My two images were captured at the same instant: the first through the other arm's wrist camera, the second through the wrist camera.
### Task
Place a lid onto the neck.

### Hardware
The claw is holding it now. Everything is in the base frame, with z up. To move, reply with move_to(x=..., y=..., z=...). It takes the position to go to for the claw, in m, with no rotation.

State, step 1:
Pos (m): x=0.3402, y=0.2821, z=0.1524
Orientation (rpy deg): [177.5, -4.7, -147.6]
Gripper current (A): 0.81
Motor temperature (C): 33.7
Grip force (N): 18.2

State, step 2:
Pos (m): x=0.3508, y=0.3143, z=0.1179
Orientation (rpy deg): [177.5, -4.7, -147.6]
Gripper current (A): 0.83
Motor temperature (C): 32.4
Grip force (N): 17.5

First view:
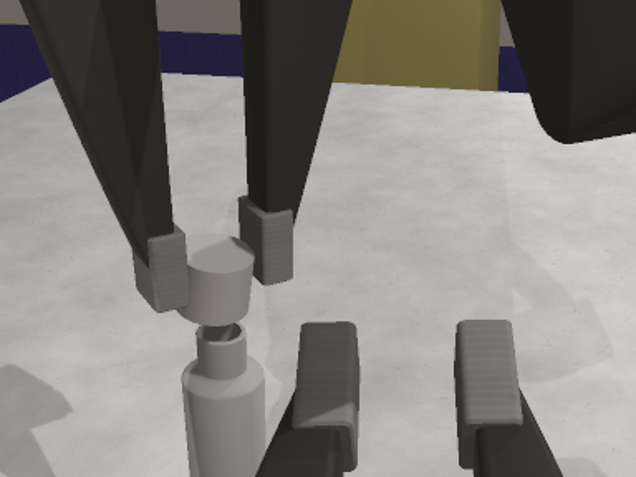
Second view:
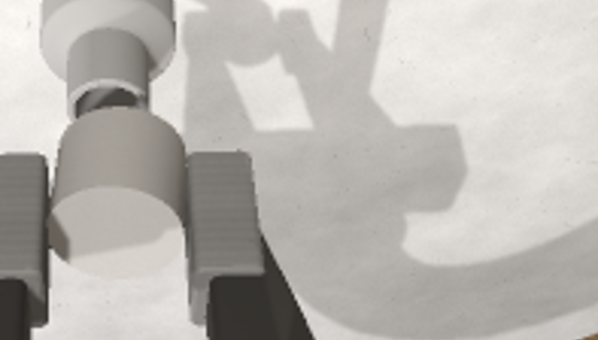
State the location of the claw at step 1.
x=0.3402, y=0.2821, z=0.1524
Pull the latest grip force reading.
17.5 N
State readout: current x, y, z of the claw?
x=0.3508, y=0.3143, z=0.1179
